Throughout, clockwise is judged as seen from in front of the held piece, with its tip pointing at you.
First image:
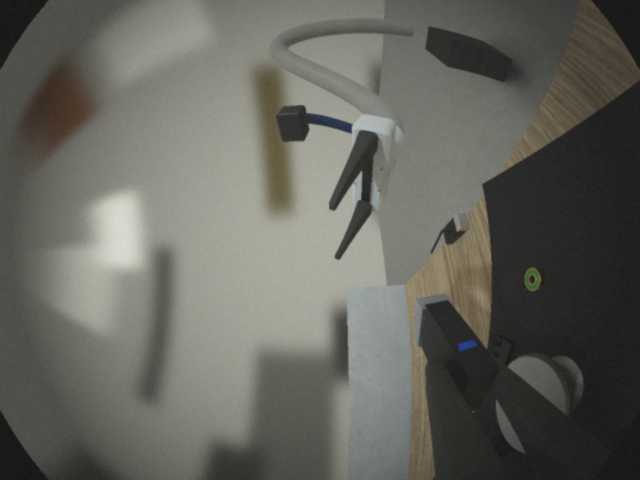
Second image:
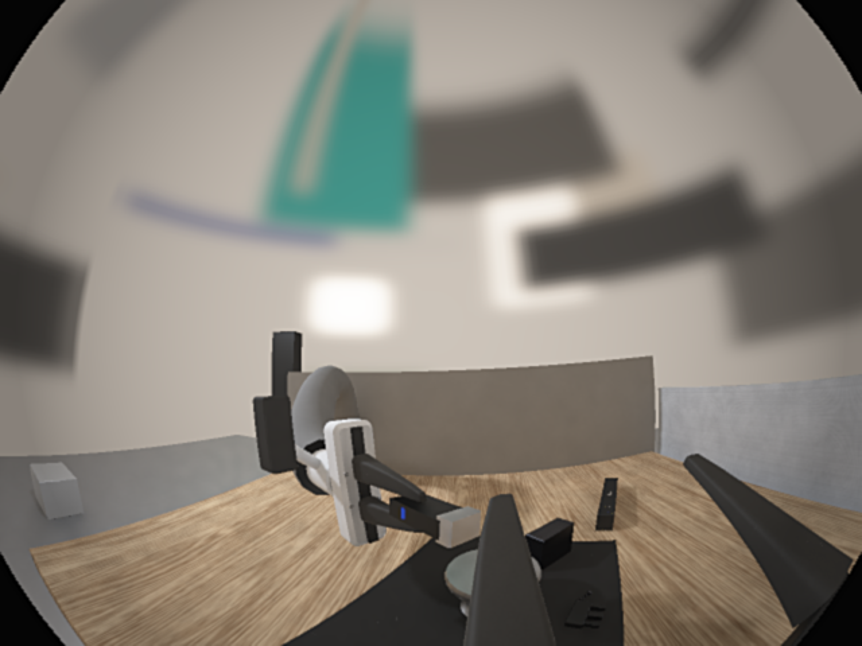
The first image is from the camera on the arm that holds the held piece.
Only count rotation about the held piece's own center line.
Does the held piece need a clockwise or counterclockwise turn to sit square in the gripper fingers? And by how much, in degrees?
counterclockwise, 8 deg

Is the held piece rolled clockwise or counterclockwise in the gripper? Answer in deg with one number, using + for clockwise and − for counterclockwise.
8

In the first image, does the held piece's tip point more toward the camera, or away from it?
away
